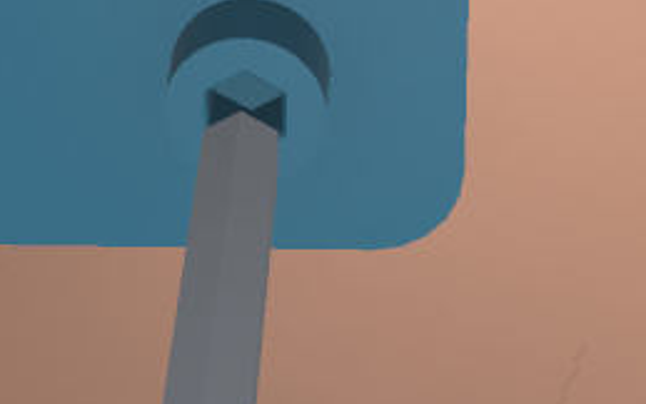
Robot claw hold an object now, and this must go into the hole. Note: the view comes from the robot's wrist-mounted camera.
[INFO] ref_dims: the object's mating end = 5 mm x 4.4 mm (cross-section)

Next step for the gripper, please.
It's lined up and straight, so push it straight in.
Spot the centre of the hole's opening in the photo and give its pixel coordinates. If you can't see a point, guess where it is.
(245, 113)
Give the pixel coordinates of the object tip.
(241, 147)
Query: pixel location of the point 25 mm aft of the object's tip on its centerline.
(215, 361)
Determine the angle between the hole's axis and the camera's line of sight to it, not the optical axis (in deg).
25.6°
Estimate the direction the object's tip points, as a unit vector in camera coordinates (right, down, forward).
[-0.02, -0.55, 0.84]
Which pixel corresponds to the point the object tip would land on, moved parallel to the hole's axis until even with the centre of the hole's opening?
(245, 114)
